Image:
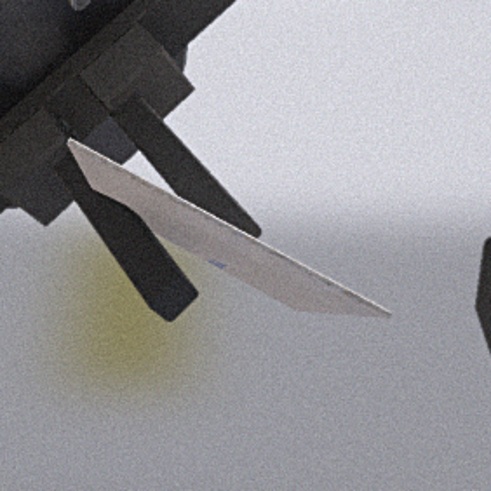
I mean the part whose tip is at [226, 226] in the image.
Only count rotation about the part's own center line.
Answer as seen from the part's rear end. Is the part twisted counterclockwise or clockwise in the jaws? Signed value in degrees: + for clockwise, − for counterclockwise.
20
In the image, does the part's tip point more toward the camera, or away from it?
toward
